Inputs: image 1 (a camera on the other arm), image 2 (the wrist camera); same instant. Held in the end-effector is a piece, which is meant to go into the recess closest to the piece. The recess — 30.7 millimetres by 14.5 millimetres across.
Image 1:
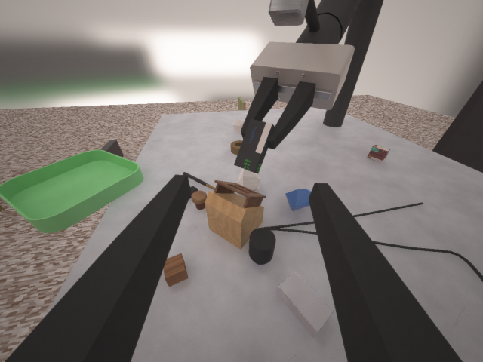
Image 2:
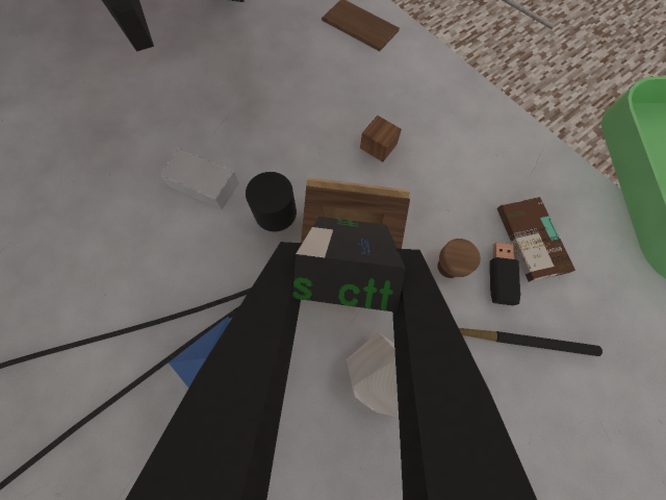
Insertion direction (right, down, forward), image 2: [0.06, -0.27, 0.96]
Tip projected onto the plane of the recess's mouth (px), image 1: (238, 188)
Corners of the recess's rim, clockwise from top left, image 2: (322, 205), (384, 213), (379, 241), (319, 233)

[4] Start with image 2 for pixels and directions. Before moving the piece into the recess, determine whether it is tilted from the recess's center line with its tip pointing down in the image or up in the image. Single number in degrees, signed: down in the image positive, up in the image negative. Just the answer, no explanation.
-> 0.2
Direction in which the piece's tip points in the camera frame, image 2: [0.06, -0.26, 0.96]
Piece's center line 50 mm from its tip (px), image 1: (260, 129)
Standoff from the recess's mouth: 25 mm

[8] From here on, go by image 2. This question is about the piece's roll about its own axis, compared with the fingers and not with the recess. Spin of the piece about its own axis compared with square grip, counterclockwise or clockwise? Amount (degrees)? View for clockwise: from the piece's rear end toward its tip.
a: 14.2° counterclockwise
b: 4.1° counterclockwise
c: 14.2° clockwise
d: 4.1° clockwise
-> d
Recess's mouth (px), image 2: (351, 223)
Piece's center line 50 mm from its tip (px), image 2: (348, 273)
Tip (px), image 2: (350, 235)
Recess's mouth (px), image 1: (238, 188)
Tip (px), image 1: (245, 169)
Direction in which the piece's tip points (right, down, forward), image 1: [-0.34, 0.93, 0.11]
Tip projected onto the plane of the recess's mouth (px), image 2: (351, 223)
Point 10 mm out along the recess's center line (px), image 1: (241, 181)

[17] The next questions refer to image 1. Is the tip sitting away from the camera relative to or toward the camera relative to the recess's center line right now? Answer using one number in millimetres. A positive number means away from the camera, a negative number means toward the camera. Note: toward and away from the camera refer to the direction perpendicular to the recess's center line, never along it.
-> 0
